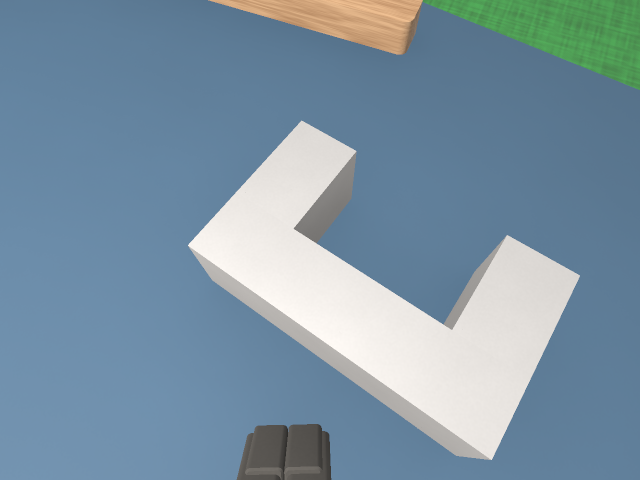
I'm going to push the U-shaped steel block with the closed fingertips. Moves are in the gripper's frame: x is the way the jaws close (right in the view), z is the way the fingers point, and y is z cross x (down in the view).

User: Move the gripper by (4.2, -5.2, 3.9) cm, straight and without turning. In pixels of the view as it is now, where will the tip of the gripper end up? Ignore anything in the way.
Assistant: (413, 232)

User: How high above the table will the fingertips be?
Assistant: 1.6 cm

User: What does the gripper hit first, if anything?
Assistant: The U-shaped steel block
